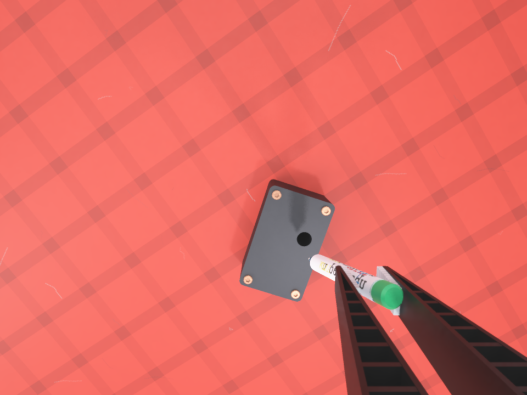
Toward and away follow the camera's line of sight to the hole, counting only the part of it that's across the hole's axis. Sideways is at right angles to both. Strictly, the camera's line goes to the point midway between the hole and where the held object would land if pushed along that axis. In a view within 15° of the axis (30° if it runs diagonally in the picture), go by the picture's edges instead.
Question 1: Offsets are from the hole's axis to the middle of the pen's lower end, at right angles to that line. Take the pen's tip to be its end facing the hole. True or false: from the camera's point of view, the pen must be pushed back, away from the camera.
False
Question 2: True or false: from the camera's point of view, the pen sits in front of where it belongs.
False
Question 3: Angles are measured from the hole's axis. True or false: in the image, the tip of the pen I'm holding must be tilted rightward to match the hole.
True
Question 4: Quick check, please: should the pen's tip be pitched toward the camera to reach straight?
Yes
